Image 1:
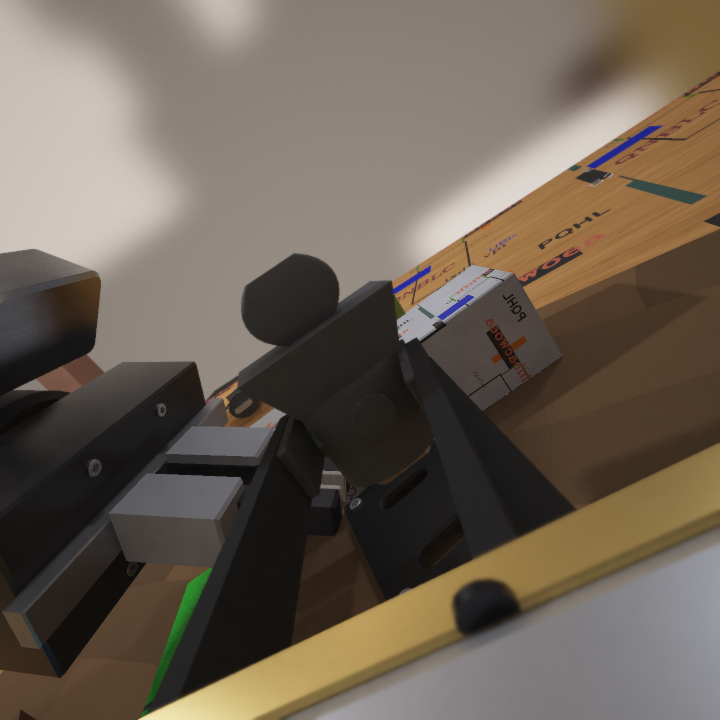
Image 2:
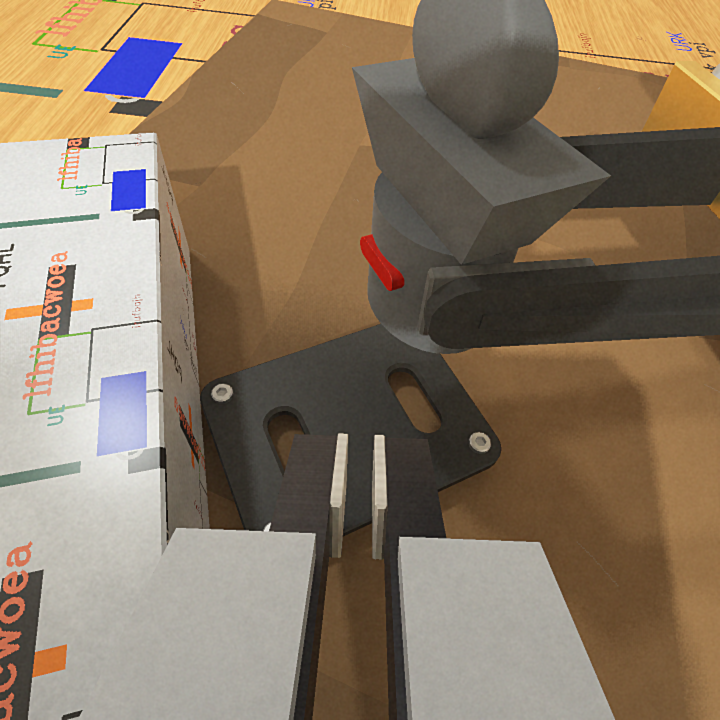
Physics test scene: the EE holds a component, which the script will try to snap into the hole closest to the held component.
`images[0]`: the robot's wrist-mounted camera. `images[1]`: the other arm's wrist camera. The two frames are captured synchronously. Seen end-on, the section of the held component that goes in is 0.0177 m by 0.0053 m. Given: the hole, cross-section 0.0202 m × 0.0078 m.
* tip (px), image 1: (404, 464)
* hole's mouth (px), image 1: (445, 537)
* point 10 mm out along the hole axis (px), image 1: (426, 514)
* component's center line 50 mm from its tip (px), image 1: (295, 306)
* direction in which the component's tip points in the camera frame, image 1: [0.54, 0.80, 0.28]
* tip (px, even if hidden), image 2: (424, 320)
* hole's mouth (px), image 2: (415, 396)
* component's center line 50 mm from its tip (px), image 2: (475, 68)
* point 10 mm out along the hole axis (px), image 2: (421, 374)
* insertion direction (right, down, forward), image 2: [-0.06, 0.58, 0.81]
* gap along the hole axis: 25.9 mm
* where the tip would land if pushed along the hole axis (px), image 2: (406, 385)
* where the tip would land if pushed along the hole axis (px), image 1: (455, 528)

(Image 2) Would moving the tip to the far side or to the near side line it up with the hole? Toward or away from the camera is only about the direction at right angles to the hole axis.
near side

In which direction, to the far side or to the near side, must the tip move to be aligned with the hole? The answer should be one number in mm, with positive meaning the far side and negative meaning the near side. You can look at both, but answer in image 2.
-2.6

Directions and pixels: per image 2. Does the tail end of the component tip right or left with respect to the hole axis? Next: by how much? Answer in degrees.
left, 2°

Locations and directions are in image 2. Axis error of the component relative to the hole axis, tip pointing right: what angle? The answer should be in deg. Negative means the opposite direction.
+2

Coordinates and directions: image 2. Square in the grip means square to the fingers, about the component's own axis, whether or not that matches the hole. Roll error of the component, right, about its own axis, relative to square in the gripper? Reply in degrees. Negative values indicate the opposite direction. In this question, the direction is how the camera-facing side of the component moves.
+17

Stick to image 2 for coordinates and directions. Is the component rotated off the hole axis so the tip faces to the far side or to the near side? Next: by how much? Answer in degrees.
near side, 2°

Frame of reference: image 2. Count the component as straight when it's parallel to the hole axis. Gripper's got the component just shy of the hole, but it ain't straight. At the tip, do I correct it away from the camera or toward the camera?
Away

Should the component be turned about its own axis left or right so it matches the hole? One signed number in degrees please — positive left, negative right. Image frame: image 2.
-1
